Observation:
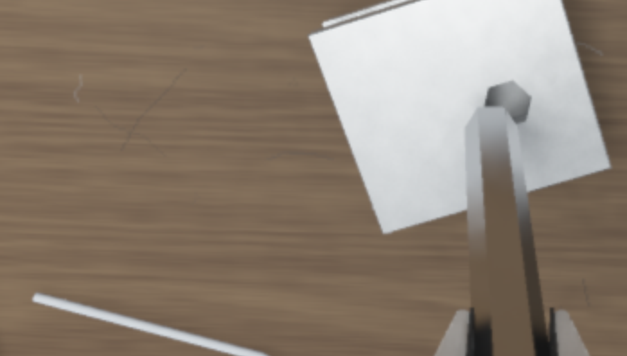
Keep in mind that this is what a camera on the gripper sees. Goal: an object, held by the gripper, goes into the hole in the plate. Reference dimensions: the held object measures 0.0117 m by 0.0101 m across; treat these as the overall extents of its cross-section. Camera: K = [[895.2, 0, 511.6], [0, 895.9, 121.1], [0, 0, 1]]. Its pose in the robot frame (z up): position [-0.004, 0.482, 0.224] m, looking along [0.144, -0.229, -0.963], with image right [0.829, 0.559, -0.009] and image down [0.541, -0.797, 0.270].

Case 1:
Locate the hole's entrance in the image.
(507, 104)
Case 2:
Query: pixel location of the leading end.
(490, 126)
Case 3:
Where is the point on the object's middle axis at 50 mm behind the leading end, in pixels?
(503, 268)
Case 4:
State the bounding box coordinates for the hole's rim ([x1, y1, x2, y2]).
[483, 80, 531, 127]
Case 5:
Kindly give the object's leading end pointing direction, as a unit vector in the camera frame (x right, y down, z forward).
[-0.06, -0.48, 0.88]
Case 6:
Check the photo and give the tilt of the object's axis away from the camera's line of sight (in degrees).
29°
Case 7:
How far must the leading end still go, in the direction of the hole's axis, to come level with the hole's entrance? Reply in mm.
Hard to tell from nearly end-on: about 0 to 21 mm. A look from the side would help.
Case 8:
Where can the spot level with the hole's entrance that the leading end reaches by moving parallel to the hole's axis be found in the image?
(492, 112)
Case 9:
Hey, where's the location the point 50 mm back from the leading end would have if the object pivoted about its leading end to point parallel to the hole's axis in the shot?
(481, 209)
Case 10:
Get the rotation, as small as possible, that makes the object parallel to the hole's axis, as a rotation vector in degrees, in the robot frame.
[-8, -11, 0]
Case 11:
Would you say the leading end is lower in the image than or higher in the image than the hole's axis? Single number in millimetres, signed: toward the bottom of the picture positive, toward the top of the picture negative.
2
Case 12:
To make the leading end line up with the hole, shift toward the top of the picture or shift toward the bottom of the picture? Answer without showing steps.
up
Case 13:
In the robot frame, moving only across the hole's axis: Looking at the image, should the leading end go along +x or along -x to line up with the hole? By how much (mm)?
+x, 2 mm
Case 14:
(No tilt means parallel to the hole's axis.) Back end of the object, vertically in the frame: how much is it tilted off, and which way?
13°, down
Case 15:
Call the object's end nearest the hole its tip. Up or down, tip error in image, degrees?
Up 13°
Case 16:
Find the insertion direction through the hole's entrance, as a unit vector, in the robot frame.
[0.00, 0.00, -1.00]
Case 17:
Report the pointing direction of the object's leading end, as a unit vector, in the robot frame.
[-0.19, 0.14, -0.97]
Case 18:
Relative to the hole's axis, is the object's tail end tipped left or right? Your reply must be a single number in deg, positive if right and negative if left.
4
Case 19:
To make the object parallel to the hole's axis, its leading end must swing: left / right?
right
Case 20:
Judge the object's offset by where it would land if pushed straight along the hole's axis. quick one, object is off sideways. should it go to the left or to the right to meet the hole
to the right
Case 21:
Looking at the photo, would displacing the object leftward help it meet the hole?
No
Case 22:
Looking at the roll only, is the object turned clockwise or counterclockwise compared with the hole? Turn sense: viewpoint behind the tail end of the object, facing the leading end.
clockwise
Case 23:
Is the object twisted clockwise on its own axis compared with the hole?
yes
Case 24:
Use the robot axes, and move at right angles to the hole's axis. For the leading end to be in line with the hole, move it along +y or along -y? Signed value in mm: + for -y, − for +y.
-4
